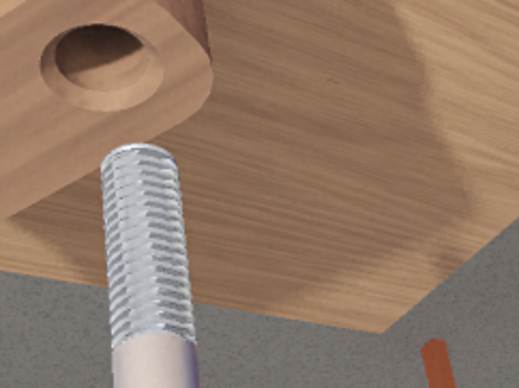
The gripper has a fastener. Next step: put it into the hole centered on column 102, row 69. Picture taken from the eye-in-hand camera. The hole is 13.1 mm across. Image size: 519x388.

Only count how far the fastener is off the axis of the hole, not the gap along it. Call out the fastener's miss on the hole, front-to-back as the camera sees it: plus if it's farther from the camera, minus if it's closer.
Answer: +15 mm
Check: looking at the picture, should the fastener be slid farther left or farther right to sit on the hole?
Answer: Farther left
